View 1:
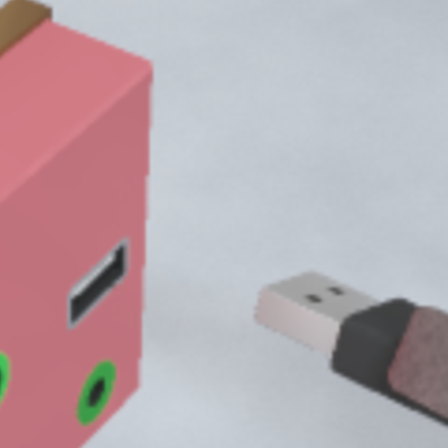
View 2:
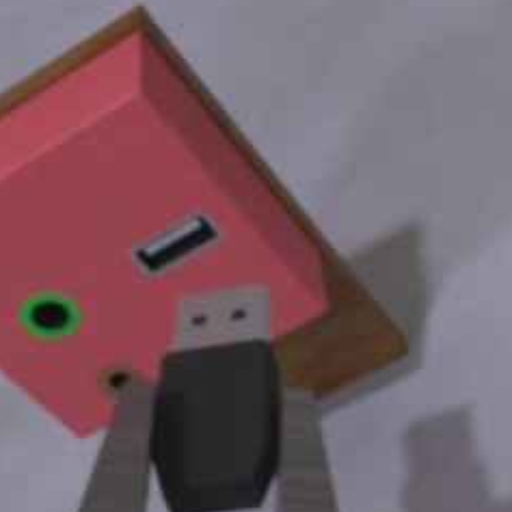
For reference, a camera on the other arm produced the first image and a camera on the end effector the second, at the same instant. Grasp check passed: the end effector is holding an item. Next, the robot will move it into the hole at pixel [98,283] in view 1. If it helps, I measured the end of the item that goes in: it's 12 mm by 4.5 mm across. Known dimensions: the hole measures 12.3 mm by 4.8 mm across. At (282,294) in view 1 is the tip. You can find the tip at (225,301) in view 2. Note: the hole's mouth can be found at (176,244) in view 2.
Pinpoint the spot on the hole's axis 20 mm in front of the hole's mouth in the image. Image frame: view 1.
(235,344)
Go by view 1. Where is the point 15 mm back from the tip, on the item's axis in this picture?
(384,342)
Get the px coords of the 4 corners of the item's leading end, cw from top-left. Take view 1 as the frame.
(260,286), (311,268), (302,303), (251,321)
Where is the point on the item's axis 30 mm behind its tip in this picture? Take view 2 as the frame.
(214,469)
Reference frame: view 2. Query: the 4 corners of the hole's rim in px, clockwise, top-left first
(133,253), (200,214), (219,235), (152,273)
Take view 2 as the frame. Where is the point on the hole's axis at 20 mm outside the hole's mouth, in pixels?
(180,334)
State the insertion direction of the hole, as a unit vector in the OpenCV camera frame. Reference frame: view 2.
[-0.10, -0.71, 0.70]
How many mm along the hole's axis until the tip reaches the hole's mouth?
21.2 mm
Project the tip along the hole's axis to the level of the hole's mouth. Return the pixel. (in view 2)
(217,206)
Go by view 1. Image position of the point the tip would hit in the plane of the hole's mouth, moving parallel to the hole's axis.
(137,231)
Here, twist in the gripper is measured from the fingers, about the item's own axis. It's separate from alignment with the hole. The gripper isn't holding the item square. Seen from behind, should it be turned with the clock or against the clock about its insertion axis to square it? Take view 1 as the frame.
It should be turned with the clock.
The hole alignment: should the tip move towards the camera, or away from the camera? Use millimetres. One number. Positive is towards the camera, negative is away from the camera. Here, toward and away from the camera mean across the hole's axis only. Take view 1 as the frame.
5.1
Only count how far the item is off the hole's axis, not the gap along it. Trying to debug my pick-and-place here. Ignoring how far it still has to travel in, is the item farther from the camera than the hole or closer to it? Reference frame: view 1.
Farther
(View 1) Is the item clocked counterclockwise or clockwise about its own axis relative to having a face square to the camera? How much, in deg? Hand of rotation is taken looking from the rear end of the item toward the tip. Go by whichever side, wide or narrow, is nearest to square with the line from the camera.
counterclockwise, 21.8 degrees
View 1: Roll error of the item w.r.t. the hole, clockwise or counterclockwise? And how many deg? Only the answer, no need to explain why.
clockwise, 20.2 degrees
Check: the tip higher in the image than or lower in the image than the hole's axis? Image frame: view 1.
higher
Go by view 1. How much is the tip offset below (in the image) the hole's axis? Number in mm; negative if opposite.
-7.6
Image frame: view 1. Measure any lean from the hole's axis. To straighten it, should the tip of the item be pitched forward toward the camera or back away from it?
The tip should be pitched forward toward the camera.
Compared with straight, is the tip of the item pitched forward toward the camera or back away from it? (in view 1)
The tip is pitched back away from the camera.
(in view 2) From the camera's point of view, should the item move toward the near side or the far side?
Toward the far side.
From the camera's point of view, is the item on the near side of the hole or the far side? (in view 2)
The near side.
